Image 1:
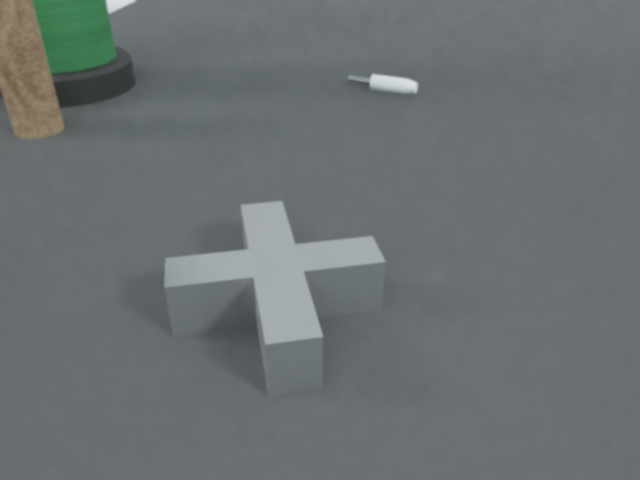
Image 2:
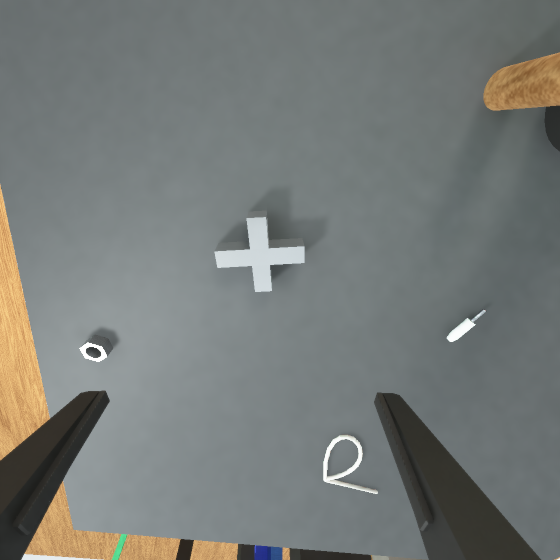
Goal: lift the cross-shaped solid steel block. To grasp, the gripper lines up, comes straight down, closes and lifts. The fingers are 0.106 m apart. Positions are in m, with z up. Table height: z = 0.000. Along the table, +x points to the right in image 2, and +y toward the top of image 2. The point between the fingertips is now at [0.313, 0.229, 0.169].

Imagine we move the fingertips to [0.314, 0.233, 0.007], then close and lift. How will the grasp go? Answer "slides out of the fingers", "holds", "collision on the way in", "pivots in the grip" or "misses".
holds

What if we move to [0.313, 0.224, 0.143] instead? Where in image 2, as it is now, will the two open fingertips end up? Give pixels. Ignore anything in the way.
[140, 356] and [356, 359]

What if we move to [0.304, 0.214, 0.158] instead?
[111, 397] and [341, 398]

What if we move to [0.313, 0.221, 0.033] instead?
[197, 262] and [321, 265]
